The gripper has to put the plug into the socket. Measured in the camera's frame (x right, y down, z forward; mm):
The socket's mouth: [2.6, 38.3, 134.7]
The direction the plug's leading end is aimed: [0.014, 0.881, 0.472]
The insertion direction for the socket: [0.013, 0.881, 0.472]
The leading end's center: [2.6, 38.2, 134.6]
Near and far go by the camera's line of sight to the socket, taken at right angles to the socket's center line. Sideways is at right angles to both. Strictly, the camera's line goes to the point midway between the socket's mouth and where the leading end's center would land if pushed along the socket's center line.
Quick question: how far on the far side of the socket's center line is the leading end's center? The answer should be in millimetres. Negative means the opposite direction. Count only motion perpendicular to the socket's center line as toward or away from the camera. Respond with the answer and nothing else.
0.0
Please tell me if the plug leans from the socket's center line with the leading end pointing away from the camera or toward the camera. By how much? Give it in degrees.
0°
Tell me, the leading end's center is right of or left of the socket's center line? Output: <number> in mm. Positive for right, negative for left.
0.0
